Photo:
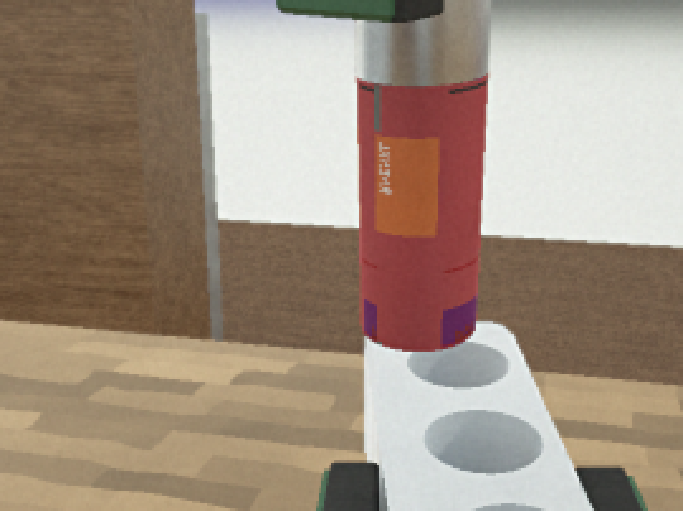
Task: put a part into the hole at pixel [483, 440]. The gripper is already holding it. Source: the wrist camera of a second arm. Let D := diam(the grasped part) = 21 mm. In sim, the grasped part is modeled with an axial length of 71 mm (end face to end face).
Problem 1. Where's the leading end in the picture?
(418, 326)

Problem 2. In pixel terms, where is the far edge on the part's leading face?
(421, 303)

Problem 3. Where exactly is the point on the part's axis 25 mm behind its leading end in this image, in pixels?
(420, 194)

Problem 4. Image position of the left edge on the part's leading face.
(361, 325)

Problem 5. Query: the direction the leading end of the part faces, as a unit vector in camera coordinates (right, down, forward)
[0.04, 0.85, 0.52]

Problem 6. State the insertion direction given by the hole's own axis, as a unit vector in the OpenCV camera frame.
[0.03, 0.86, 0.51]

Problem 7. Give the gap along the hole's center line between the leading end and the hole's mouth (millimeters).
24.5

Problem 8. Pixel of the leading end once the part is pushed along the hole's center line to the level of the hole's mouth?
(414, 438)

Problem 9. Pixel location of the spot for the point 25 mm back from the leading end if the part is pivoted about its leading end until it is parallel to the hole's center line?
(422, 193)

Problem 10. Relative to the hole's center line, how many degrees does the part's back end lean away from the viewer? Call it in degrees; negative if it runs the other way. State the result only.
-1

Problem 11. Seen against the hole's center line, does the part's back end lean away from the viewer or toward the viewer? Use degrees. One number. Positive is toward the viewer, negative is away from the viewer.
+1

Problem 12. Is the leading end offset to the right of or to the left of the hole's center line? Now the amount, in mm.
13.4 mm left

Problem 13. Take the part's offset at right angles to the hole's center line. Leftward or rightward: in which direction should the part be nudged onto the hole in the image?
Rightward

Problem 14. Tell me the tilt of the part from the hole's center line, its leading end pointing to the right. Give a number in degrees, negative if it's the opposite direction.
+1
